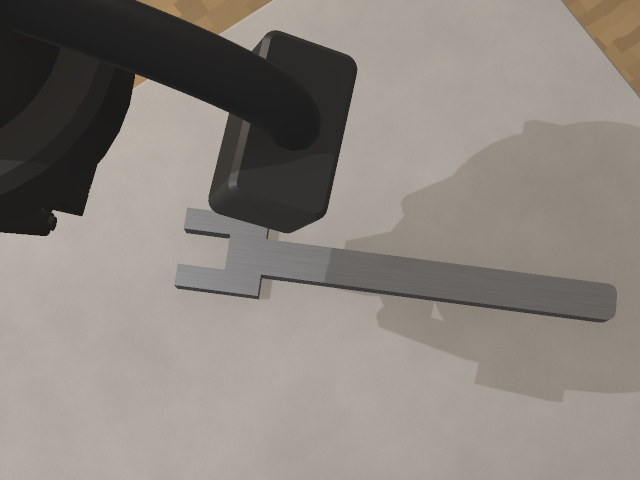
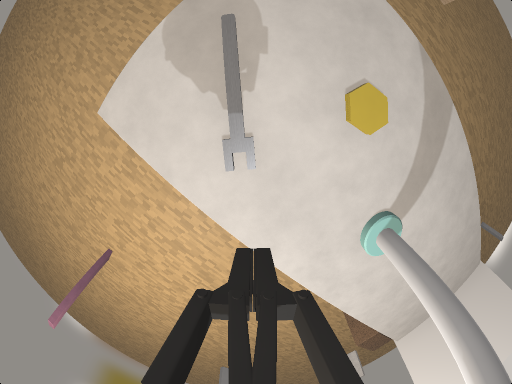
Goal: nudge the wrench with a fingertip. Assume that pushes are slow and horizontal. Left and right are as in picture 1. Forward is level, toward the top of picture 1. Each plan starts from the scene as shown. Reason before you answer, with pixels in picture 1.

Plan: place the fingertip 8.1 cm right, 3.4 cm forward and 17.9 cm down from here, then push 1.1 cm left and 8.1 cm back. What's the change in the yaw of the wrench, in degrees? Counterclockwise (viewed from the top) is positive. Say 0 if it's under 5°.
Center of mass: (376, 273)
Path: (305, 216) to (284, 366)
Looking along the push, its line passes 4.2 cm right of the center of mass.
Pushing on the right turns it counterclockwise.
Answer: 33

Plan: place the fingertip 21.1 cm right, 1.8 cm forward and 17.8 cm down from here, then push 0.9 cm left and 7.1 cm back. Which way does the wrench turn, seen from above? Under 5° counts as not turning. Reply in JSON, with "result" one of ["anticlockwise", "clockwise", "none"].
Center of mass: (376, 273)
Path: (548, 245) to (536, 378)
Looking along the push, its line passes 8.9 cm left of the center of mass.
Pushing on the left turns it clockwise.
Answer: {"result": "clockwise"}

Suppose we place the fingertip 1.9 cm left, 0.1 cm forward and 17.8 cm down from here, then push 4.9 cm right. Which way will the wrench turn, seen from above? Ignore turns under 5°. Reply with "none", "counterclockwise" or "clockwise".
Center of mass: (376, 273)
Path: (117, 275) to (208, 275)
Looking along the push, its line passes 0.1 cm right of the center of mass.
That leaves almost no lever to turn it.
Answer: none
